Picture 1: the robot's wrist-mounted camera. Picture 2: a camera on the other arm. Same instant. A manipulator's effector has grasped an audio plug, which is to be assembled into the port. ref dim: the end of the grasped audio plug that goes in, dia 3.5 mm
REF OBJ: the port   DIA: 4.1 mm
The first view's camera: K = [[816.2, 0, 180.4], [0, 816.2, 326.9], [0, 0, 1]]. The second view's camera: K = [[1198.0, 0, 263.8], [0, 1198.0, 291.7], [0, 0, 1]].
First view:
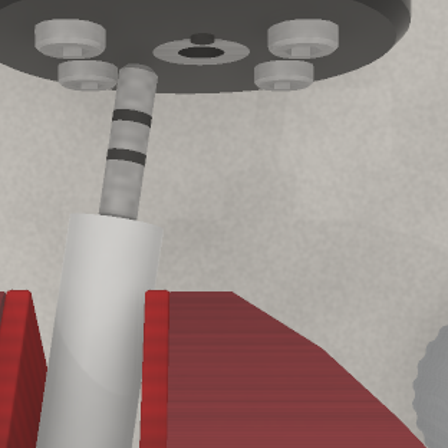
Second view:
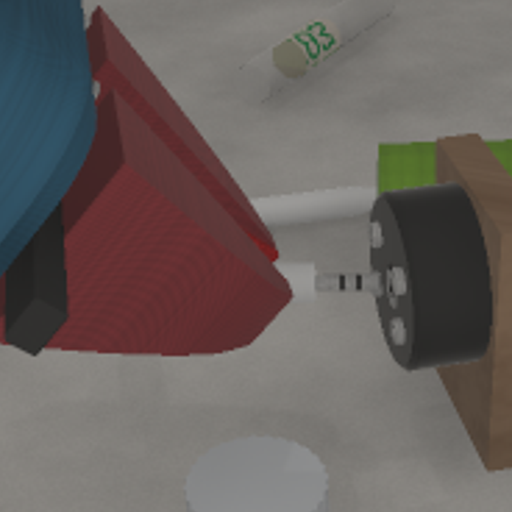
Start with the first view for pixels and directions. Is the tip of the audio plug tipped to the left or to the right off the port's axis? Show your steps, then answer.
Tip at (139, 68)
30 mm back along its center line: (91, 397)
If it were straight, that would be at (140, 398)
The difference has a component of 47.9 px to the left
At about 10.92 px/mm, that's 47.9 / 10.92 = 4.4 mm
Its rear end leans asin(4.4 / 30) = 8° that way, so its tip points to the right
=> Right
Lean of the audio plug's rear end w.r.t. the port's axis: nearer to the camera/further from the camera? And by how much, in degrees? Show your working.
If it were straight, the audio plug would be seen about 76° from end-on
It's seen about 74° from end-on
Its rear end leans 76 - 74 = 2° nearer to the camera, so its tip points further from the camera
=> Nearer, 2°
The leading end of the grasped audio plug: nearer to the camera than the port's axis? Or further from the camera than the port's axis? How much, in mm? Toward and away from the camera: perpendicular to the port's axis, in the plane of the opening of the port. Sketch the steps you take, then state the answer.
The first view: tip at (139, 68), port at (201, 52)
The second view: tip at (380, 282), port at (391, 288)
Let g be the gap along the axis, d the offset away from the first view's camera, and s the offset to the right in the first view
s ≈ -5.5 mm
In the first view it looks 1.3 mm out along the axis: 0.97 g + 0.25 d + 0.01 s = 1.3
In the second view it looks -1.6 mm across the axis (down is positive): 0.82 d + 0.57 s = -1.6
Solving: g = 0.9 mm, d = 1.9 mm
=> Further, 1.9 mm
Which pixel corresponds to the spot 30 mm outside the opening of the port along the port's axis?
(200, 391)
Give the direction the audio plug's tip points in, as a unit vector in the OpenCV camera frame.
[0.15, -0.99, -0.01]
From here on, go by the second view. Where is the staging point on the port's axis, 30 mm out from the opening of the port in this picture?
(248, 308)
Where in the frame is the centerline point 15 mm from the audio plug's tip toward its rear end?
(309, 283)
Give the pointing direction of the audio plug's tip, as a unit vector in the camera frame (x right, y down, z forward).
[1.00, -0.01, 0.02]
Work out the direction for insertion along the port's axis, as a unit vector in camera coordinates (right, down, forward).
[0.98, -0.14, 0.11]
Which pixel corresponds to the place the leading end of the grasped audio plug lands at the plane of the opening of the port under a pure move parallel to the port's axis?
(384, 281)
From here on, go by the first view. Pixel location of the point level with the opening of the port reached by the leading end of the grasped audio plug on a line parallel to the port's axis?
(139, 57)
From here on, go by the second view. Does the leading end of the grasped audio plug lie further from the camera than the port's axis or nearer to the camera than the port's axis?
Further
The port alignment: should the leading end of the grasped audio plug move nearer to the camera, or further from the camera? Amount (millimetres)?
Nearer, 5.6 mm
